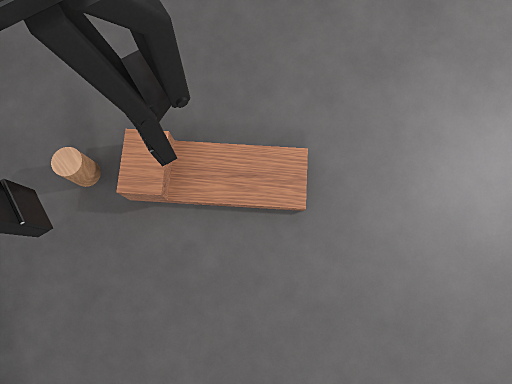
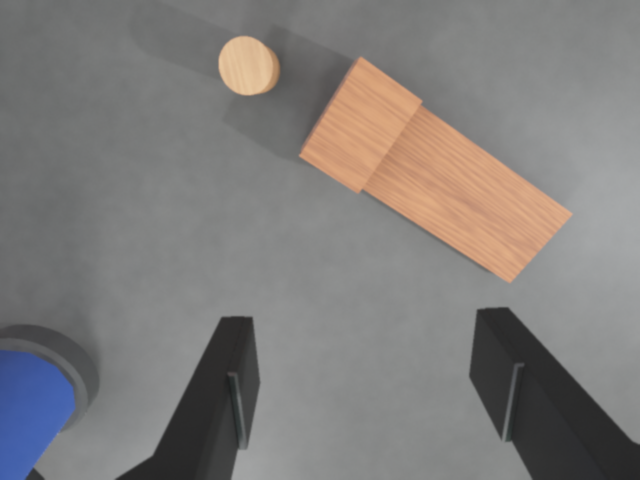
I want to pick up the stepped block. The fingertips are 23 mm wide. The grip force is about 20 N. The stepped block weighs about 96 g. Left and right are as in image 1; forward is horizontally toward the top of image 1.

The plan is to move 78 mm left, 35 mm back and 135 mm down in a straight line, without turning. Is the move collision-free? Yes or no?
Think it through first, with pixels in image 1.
Path of the gripper's tip: (99, 178) to (69, 257)
Height above the table: 154 mm to 19 mm
Nothing is in the way.
Answer: Yes
